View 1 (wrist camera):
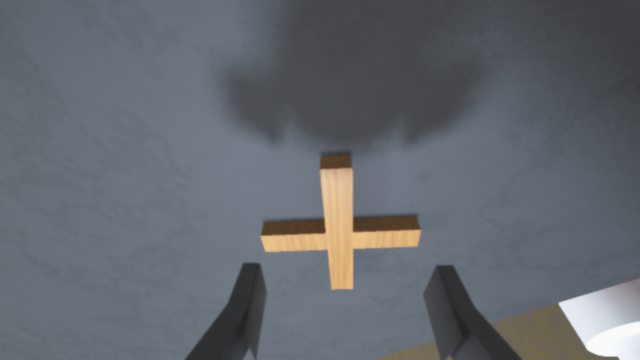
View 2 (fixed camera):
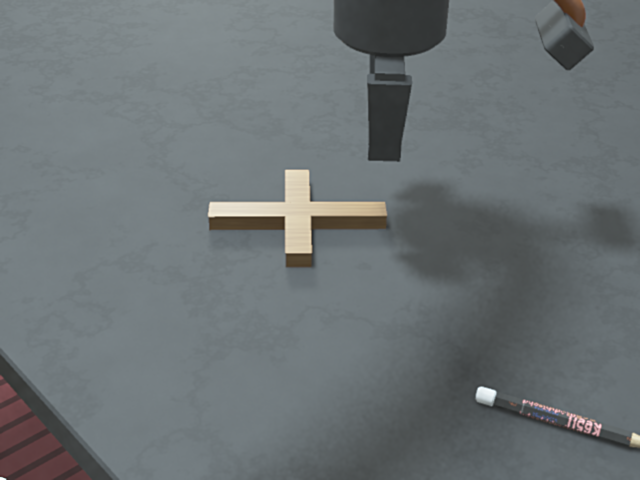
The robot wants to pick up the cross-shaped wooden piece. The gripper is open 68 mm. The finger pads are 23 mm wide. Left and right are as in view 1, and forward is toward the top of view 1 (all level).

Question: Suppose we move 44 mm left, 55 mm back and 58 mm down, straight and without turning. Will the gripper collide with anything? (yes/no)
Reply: no
